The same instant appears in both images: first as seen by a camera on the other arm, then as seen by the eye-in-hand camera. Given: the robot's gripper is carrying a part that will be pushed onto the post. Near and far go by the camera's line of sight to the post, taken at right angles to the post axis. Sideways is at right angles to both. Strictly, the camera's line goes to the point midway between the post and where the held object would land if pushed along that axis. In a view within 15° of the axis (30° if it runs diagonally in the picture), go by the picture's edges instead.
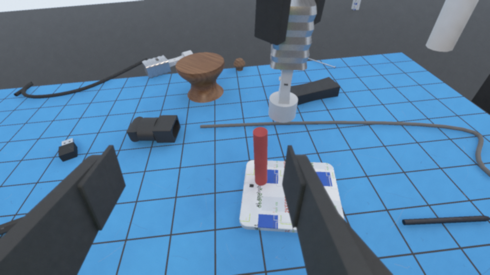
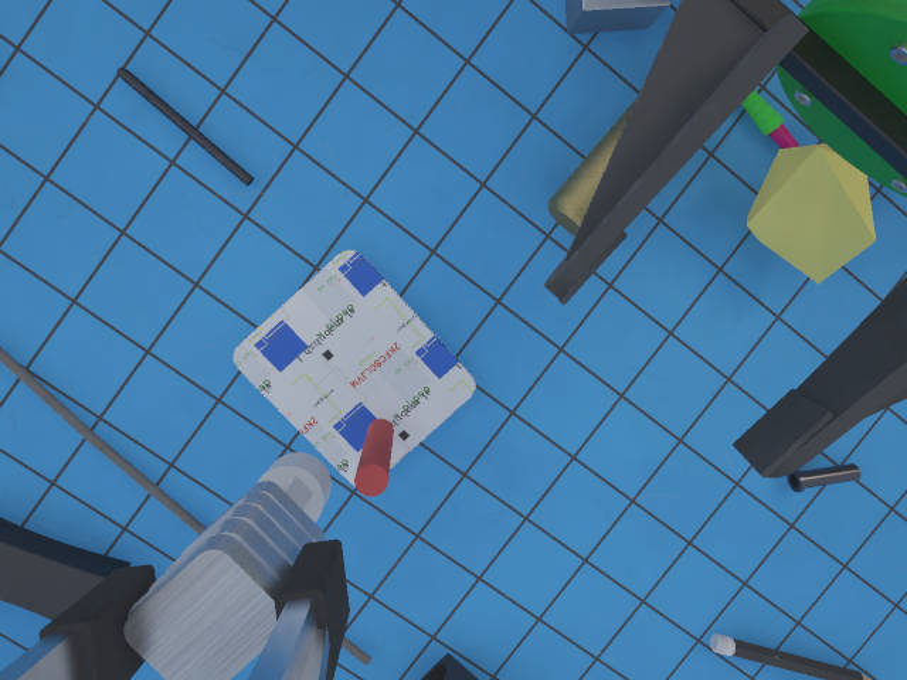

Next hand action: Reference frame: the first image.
Tilt the part's rear end 2° to the left, pivoting on its leading end. Shift the part 16.9 mm to the left and 17.3 mm toward the viewer. Then slide it straight on.
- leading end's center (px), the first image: (281, 114)
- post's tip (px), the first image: (260, 131)
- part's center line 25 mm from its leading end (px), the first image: (284, 88)
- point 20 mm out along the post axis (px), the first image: (260, 111)
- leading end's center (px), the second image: (298, 484)
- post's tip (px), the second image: (371, 480)
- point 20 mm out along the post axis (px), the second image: (367, 503)
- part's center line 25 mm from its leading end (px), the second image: (280, 511)
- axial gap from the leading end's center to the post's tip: 4.6 mm
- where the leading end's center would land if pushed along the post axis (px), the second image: (301, 479)
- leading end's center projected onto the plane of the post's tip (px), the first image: (281, 118)
